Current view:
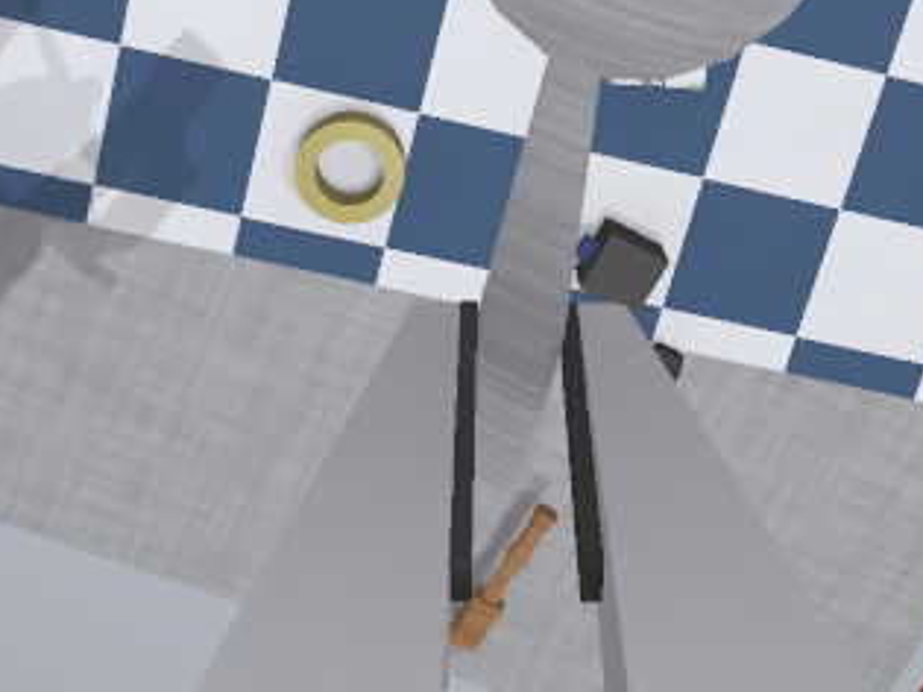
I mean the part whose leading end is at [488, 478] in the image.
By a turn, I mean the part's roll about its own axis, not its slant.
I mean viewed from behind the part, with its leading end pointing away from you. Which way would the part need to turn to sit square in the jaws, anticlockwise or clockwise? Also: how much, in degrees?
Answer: 27° anticlockwise
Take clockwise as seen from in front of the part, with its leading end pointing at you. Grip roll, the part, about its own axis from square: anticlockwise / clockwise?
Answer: anticlockwise
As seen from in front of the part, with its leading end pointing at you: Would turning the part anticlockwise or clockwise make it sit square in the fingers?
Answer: clockwise
